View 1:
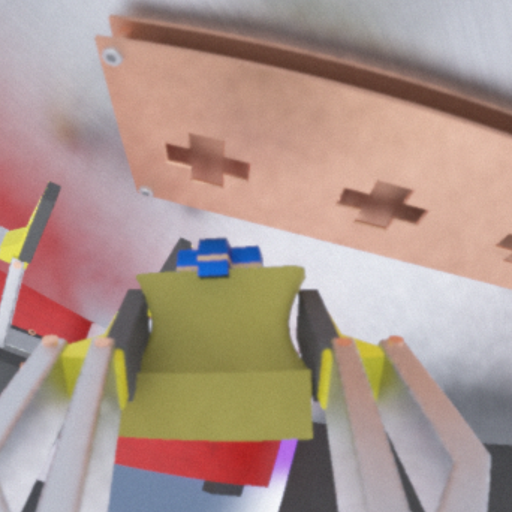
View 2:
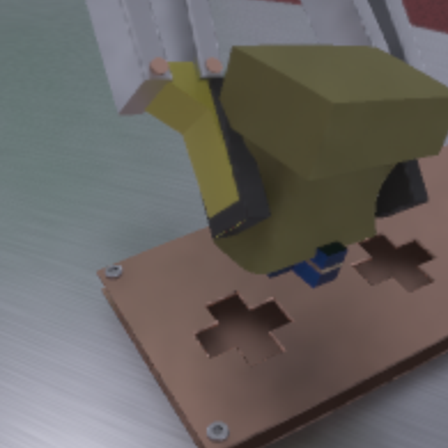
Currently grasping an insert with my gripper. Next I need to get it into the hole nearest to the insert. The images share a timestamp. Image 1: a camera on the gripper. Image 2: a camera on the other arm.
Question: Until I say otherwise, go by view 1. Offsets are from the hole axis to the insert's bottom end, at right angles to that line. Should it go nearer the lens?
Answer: Yes

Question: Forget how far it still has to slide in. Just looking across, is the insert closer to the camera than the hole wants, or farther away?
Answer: farther away

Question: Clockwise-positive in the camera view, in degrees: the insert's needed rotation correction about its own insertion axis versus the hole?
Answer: 11°

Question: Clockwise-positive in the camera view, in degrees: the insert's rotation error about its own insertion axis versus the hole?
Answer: -11°

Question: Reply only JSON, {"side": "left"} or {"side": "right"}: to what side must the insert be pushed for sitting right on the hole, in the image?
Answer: {"side": "left"}

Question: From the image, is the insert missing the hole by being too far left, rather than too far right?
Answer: No

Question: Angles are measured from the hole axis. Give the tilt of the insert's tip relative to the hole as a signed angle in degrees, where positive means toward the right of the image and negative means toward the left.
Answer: -16°

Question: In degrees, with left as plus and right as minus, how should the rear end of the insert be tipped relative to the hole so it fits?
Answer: +16°

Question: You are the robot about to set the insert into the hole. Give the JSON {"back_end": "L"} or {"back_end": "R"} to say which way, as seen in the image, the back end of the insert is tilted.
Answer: {"back_end": "R"}

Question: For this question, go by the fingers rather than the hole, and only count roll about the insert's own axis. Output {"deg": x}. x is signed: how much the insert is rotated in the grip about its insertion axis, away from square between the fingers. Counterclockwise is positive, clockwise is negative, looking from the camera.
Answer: {"deg": 10}
